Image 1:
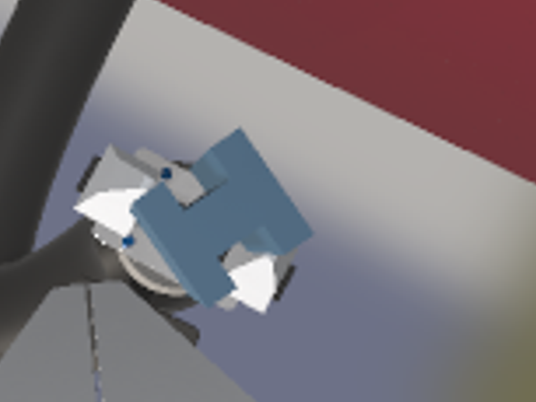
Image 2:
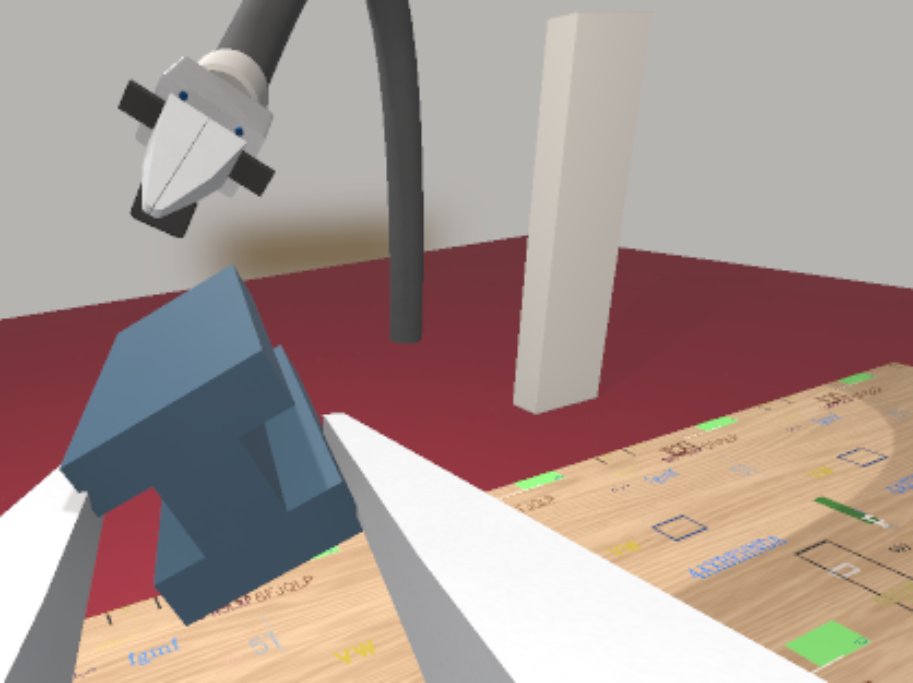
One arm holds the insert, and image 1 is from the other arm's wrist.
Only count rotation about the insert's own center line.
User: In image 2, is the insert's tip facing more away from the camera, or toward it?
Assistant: away

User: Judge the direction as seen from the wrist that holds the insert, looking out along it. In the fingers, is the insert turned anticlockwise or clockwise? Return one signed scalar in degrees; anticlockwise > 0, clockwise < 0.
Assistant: +26

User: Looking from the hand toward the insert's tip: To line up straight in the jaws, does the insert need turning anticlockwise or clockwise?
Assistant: clockwise

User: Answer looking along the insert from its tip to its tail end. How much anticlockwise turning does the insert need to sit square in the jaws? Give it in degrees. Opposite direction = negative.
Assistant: +26
